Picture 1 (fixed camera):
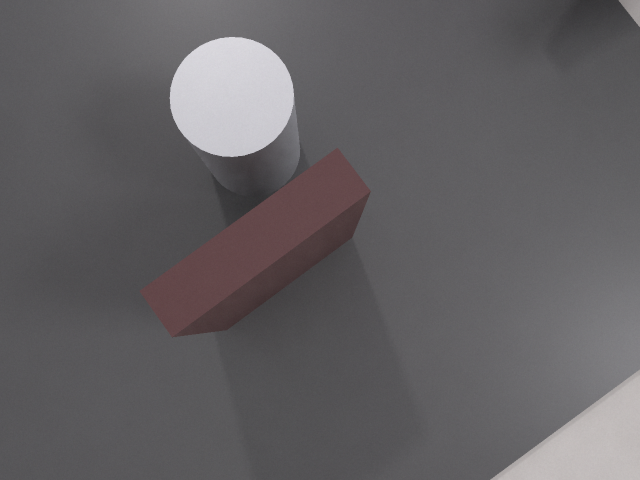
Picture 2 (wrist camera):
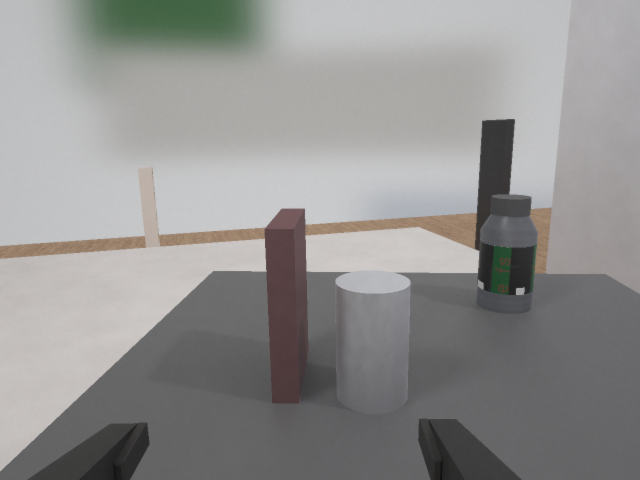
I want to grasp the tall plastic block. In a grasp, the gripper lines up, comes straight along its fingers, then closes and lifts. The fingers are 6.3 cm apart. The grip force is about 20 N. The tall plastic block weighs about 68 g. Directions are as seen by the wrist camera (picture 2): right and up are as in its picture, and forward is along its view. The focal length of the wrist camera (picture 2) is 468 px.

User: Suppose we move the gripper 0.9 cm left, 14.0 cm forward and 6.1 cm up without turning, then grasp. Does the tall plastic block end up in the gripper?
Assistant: Yes.

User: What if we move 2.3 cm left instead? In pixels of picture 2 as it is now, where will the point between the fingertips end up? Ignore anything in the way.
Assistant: [184, 430]

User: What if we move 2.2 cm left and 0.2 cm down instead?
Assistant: [189, 440]

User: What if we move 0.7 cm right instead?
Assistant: [314, 430]
